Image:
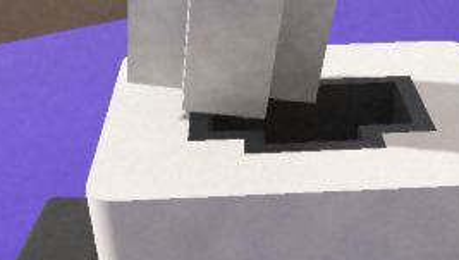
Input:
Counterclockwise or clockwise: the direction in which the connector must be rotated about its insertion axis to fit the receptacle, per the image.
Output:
clockwise

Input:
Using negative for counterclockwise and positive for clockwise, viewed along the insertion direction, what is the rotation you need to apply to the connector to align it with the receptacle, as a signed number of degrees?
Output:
+2°

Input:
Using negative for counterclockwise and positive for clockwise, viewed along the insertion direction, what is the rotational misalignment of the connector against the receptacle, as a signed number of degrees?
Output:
-2°

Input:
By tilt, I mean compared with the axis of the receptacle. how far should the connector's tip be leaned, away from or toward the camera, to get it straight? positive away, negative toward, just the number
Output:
-14°

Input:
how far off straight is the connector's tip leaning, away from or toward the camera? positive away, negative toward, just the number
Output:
+14°

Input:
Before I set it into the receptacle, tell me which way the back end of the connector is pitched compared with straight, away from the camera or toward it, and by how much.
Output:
Toward the camera by 14°

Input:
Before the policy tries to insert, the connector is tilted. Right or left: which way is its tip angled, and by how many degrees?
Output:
Left, 10 degrees

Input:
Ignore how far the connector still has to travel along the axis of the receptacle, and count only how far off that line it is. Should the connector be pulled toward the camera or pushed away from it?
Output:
pulled

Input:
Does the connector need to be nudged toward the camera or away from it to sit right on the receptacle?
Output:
Toward it

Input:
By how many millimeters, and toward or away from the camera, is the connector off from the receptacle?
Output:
2.7 mm away from the camera.

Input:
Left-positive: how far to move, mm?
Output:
-5.3 mm

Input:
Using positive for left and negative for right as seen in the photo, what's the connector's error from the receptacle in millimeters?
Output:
+5.3 mm
